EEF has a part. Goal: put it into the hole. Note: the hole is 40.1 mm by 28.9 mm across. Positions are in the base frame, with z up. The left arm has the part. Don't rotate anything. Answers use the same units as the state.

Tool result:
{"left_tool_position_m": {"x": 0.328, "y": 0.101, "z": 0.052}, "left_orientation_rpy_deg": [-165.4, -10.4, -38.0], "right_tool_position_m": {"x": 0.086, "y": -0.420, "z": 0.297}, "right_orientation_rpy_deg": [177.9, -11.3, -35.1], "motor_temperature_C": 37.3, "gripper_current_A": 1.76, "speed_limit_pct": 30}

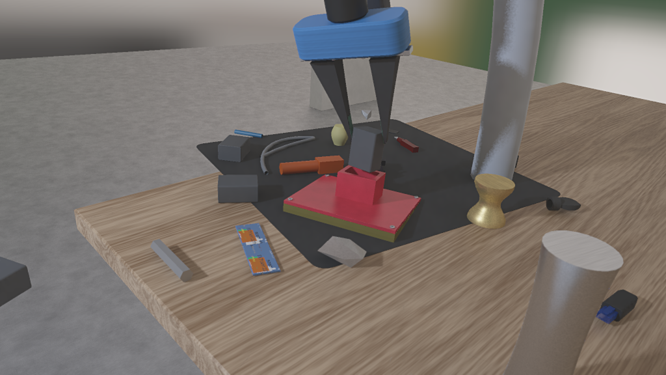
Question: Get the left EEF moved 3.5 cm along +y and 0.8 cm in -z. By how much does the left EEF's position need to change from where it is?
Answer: {"x": 0.000, "y": 0.035, "z": -0.008}
